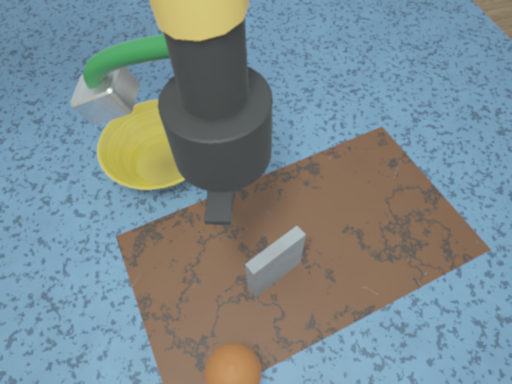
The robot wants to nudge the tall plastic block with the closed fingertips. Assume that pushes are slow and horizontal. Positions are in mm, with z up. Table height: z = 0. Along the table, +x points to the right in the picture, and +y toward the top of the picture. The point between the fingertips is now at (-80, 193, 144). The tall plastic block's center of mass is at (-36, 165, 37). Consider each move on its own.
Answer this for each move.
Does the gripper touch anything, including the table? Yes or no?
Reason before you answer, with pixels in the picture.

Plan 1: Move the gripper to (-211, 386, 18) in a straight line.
Path of the gripper's tip: (229, 190) to (151, 126)
Height above the table: 144 mm to 18 mm
After 250 mm, a finger hits the bowl at (151, 124).
Answer: Yes

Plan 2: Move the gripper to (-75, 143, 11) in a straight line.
Path of the gripper's tip: (229, 190) to (241, 291)
Height above the table: 144 mm to 11 mm
After 126 mm, a finger hits the tall plastic block at (245, 264).
Answer: Yes
